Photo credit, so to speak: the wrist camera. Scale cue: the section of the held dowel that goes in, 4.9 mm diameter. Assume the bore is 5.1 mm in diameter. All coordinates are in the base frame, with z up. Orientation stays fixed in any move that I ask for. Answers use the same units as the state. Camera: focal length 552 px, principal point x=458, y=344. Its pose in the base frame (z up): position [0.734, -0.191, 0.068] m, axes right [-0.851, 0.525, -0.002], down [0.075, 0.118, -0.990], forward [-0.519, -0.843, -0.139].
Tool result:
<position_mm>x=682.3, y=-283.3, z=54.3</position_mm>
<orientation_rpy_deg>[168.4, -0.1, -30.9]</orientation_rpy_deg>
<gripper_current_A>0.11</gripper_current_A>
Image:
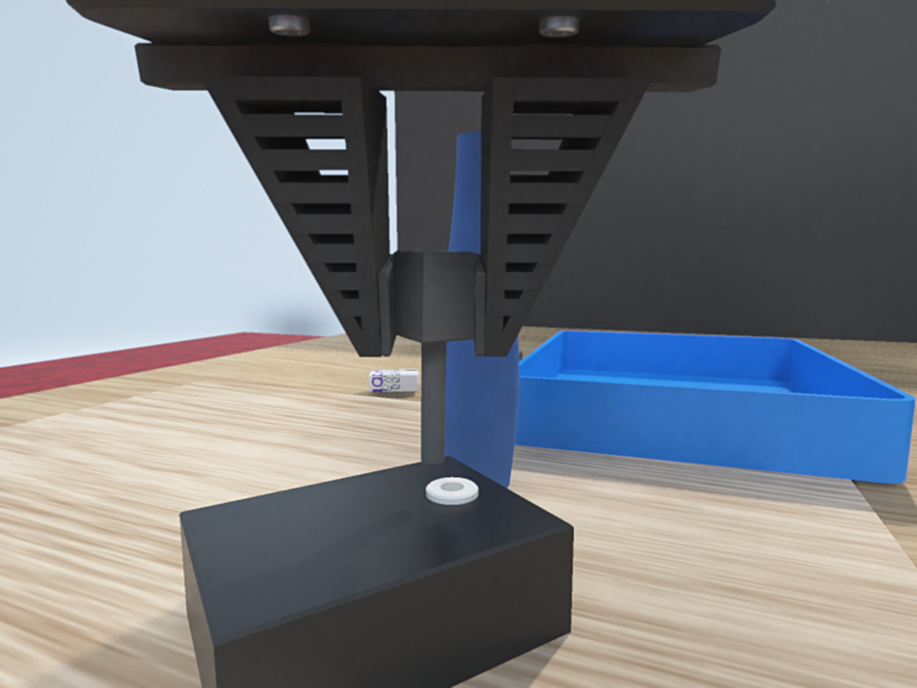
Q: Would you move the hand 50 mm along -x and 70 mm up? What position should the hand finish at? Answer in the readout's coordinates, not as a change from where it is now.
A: x=632.3, y=-283.3, z=124.3

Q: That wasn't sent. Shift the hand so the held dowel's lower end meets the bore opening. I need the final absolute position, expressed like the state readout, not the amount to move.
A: x=677.6, y=-283.5, z=47.5

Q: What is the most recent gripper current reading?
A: 0.11 A
